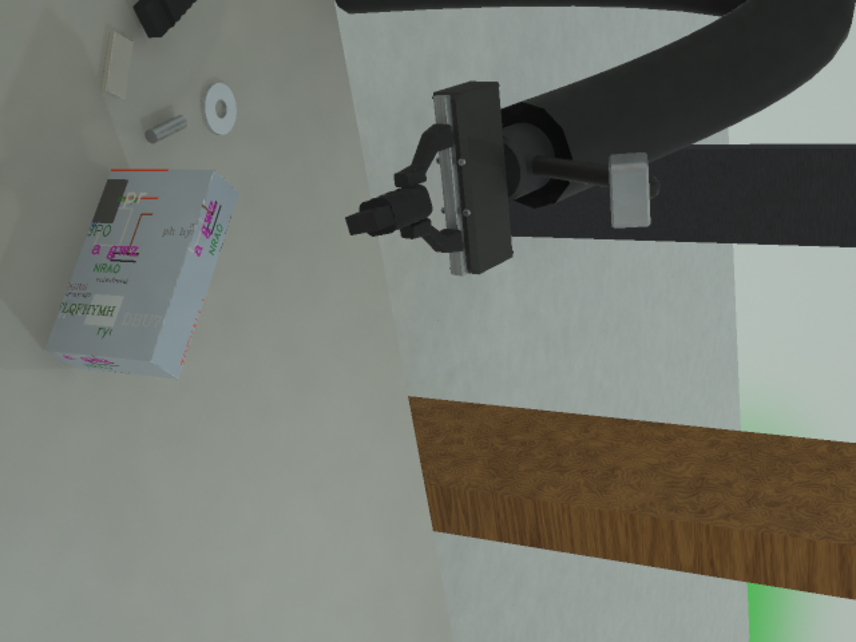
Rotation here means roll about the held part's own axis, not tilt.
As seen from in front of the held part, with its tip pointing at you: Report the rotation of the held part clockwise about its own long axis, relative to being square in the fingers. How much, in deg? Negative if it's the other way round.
-13
